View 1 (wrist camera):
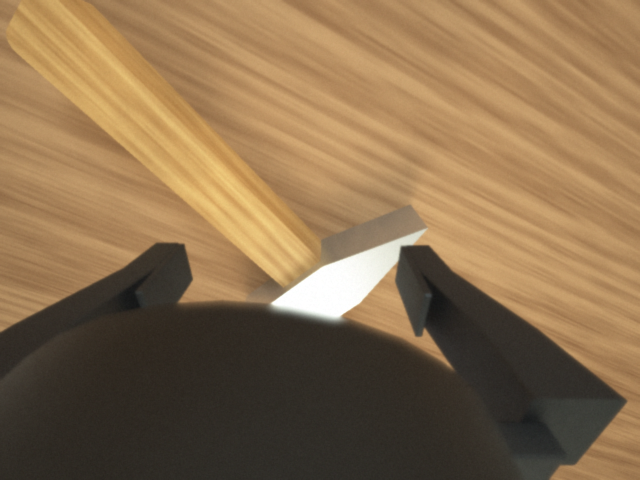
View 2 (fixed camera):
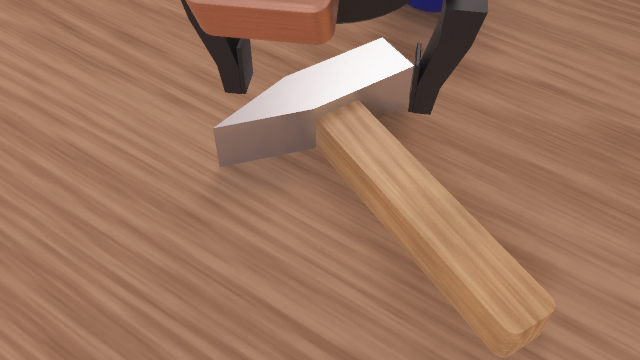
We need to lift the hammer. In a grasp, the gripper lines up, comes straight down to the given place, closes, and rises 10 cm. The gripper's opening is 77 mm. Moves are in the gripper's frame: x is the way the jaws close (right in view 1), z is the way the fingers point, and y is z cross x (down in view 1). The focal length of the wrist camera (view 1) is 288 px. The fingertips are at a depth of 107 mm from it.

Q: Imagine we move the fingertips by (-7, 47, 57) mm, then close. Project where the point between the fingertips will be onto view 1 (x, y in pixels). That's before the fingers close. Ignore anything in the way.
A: (292, 277)

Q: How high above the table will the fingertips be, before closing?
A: 12 mm

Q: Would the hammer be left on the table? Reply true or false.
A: true
